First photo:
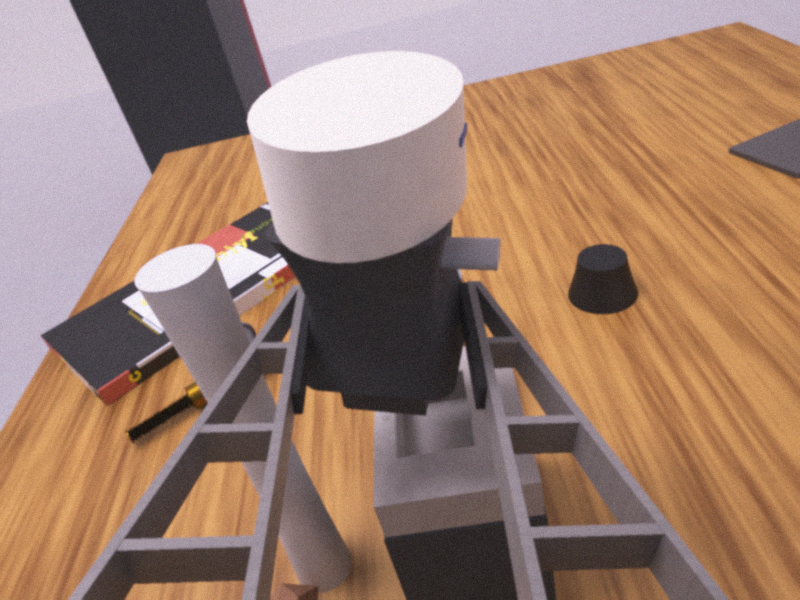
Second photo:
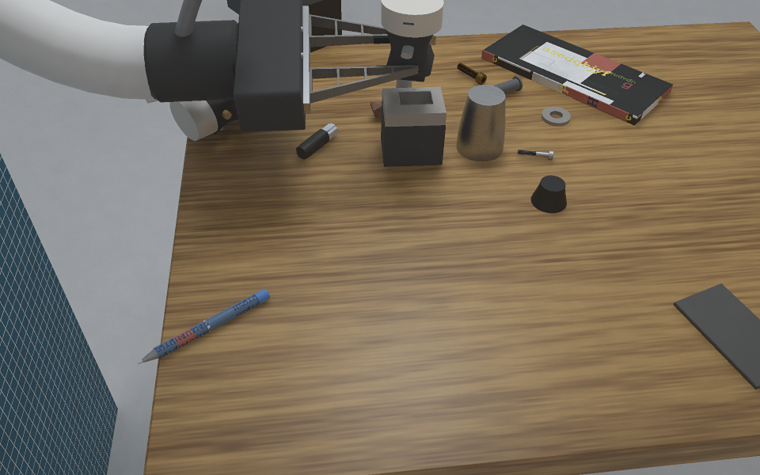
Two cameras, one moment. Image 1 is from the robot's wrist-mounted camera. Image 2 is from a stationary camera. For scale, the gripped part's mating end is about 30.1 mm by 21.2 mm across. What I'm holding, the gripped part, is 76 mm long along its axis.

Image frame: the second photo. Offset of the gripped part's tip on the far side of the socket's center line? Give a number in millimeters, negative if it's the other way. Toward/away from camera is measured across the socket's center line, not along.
5.0

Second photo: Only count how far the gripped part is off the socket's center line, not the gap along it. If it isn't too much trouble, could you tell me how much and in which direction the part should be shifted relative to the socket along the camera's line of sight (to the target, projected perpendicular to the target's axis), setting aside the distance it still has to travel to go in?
5.0 mm toward the camera

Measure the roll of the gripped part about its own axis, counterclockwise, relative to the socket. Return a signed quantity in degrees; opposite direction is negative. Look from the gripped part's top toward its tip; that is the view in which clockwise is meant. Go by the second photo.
-13.7

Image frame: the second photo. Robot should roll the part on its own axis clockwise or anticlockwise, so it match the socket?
anticlockwise

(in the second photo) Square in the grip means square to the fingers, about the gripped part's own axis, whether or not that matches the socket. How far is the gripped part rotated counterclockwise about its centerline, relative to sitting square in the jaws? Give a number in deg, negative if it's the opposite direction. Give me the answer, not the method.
-13.7

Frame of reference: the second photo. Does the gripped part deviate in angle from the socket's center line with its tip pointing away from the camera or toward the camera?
Away

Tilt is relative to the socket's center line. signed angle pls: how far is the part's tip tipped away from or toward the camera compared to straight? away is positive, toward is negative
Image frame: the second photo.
+5.8°

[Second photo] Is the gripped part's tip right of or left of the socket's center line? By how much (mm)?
Left, 6.7 mm

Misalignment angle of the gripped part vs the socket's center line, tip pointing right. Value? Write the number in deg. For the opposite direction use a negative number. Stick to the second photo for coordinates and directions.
0.5

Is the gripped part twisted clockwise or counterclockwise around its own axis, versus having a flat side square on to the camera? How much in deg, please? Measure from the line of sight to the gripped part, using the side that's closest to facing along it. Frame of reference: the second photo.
Clockwise, 7.2 degrees
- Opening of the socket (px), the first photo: [431, 410]
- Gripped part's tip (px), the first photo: [397, 372]
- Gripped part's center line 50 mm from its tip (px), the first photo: [374, 208]
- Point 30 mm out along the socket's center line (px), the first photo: [412, 333]
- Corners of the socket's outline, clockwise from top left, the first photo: [394, 380], [462, 369], [474, 444], [397, 456]
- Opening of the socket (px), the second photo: [415, 97]
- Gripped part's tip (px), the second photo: [409, 73]
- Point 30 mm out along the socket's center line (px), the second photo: [417, 69]
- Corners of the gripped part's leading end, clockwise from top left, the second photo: [396, 65], [426, 68], [423, 82], [392, 78]
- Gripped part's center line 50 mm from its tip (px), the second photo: [411, 27]
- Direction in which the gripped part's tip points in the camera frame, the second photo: [0.00, 0.64, 0.77]
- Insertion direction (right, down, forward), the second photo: [-0.01, 0.71, 0.70]
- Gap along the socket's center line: 22.6 mm
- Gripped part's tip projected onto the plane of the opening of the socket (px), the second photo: [408, 94]
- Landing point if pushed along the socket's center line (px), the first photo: [413, 428]
